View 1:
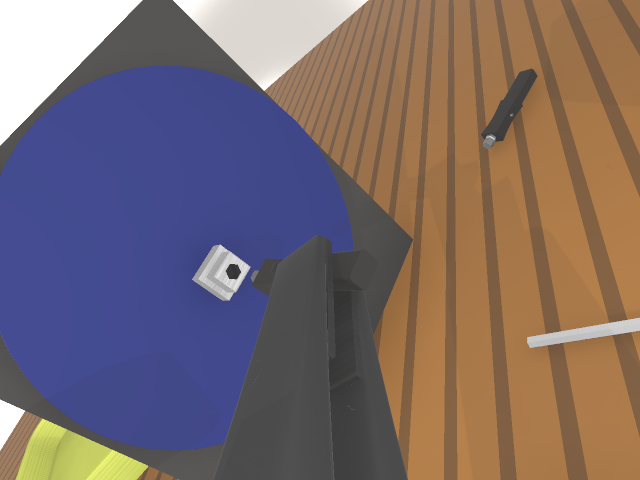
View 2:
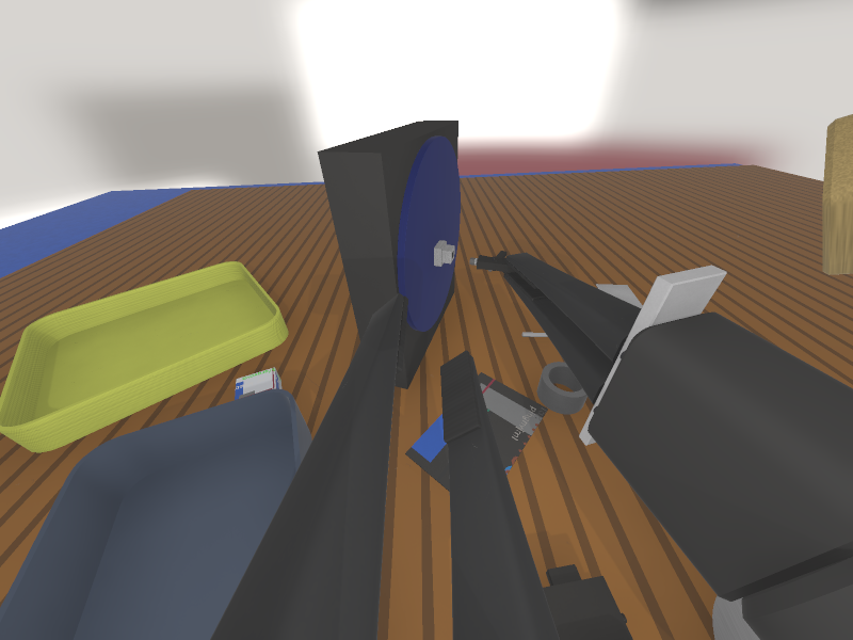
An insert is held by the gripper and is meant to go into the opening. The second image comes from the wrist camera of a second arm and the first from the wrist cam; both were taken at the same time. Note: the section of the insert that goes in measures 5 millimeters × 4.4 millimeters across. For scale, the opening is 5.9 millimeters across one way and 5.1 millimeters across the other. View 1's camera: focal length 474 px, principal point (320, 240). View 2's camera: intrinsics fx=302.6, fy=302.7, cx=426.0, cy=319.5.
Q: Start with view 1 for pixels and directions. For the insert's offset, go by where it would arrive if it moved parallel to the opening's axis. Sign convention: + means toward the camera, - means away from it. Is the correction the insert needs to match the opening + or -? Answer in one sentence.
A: The correction is +.

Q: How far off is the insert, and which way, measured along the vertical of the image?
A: 2.7 mm toward the bottom

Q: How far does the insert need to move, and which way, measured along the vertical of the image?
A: 2.7 mm toward the top
